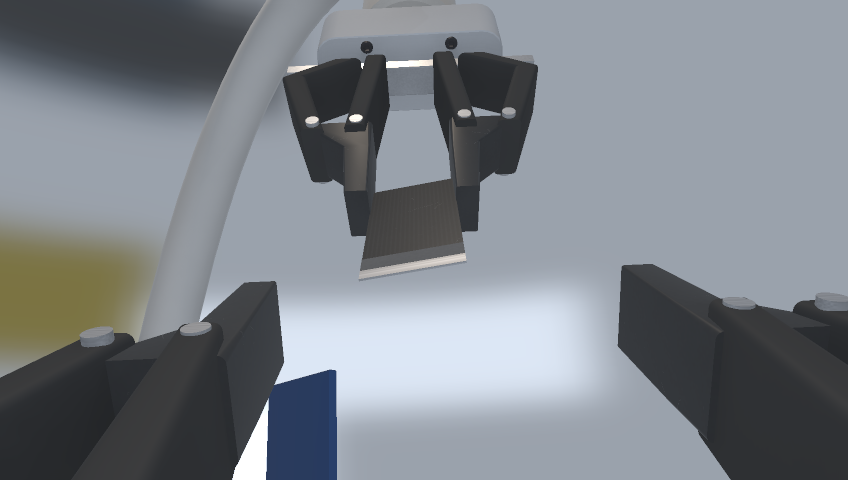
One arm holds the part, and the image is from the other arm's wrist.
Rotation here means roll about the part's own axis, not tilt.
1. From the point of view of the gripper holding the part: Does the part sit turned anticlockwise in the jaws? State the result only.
No
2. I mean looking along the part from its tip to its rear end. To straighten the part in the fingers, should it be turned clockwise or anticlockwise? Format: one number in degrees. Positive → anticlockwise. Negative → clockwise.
-9
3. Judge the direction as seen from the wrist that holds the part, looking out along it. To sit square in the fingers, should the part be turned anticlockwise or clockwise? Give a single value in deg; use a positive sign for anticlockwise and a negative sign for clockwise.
9
